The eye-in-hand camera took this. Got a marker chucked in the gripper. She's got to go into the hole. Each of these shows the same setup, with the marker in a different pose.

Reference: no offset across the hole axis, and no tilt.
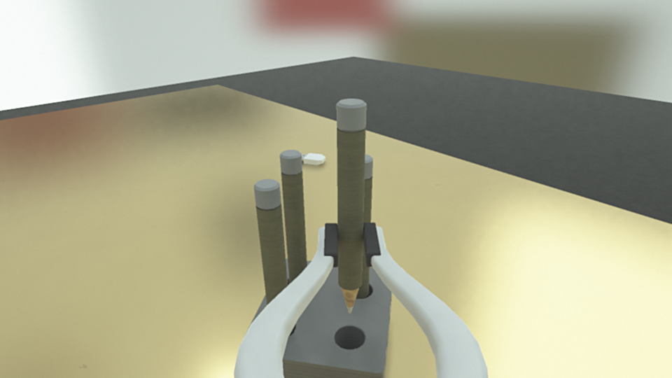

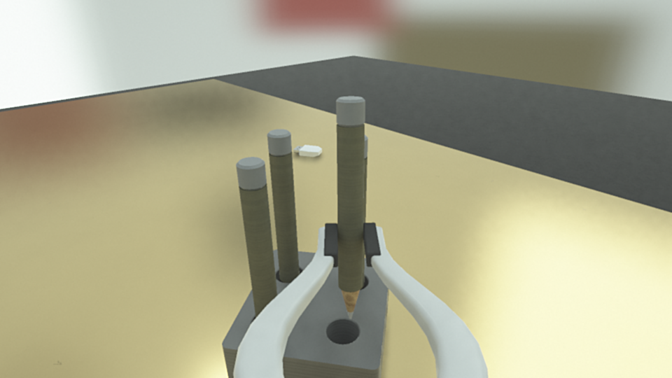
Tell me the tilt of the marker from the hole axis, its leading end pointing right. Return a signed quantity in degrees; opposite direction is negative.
0
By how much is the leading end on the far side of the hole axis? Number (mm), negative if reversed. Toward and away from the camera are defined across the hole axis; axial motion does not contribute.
6.1
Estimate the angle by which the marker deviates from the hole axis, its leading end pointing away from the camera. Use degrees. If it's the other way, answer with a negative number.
-5

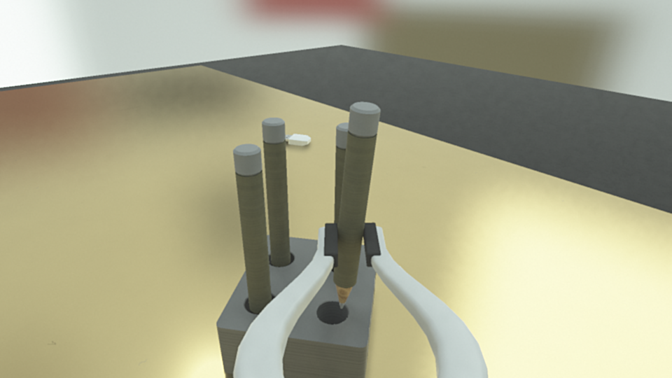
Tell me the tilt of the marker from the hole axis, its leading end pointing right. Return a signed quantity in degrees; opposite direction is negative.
-3
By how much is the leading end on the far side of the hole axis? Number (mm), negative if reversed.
2.8
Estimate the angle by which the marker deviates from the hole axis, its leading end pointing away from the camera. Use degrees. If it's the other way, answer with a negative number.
3

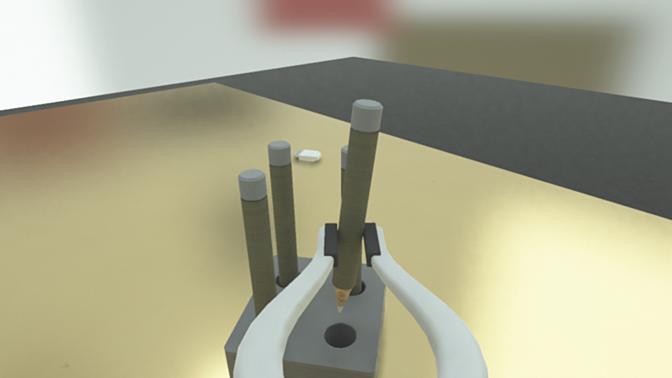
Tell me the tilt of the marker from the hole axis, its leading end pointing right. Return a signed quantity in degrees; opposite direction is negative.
-6
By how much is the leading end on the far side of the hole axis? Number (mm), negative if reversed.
5.8
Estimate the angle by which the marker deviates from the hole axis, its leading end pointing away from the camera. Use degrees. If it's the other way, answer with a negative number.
0

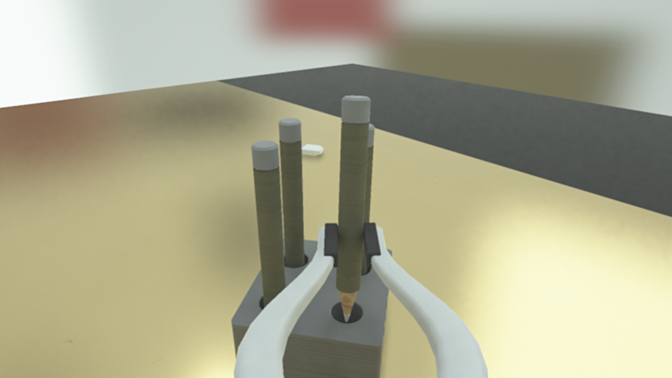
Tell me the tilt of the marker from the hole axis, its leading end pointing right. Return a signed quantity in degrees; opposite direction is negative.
-1
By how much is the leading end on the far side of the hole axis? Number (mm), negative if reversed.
-7.0
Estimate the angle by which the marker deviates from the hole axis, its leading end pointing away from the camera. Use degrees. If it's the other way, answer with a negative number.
-7

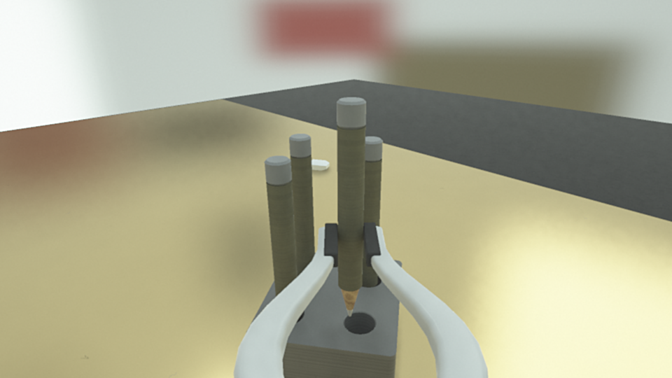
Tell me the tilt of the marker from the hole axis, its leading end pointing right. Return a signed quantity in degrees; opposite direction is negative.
0
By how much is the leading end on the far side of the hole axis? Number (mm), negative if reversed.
-2.5
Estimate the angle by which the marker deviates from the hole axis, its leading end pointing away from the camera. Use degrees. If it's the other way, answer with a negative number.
0

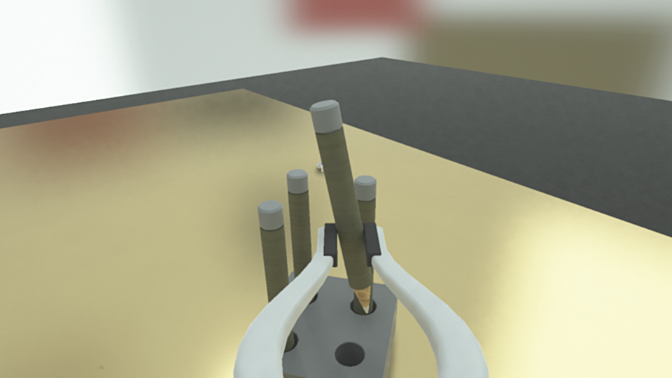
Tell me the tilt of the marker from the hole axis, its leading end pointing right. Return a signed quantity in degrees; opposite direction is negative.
10
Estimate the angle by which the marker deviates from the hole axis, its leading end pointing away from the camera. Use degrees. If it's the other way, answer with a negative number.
0

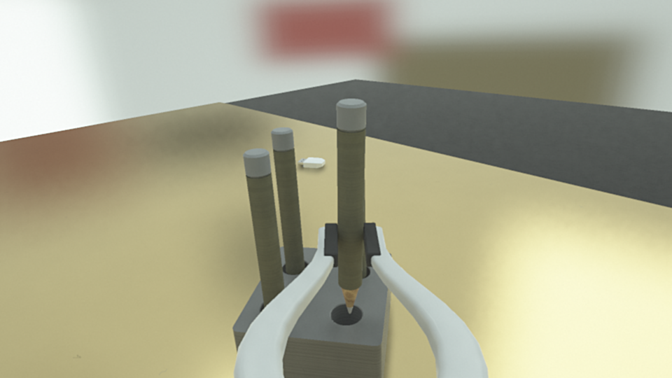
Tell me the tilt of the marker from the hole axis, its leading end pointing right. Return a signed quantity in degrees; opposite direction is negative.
-2
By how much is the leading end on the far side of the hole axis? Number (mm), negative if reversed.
-1.3
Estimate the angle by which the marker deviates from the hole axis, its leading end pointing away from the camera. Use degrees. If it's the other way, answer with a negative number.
3
